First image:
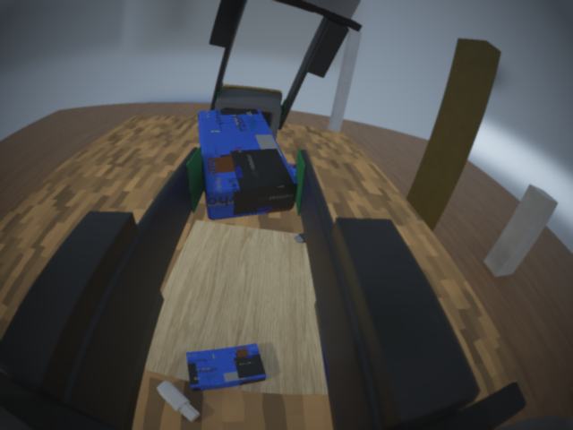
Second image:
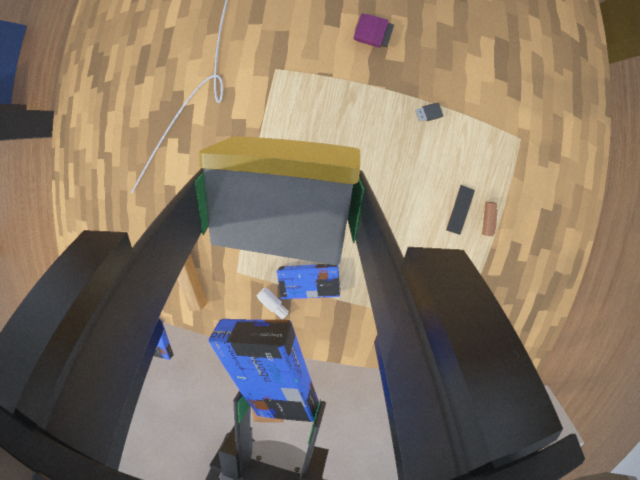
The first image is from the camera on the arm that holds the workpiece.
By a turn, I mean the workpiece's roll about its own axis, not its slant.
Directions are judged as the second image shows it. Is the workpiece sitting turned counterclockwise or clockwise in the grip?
Counterclockwise
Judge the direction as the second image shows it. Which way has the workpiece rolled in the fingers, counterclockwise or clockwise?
Counterclockwise
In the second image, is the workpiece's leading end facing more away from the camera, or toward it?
Toward
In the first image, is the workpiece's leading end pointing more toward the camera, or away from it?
Away
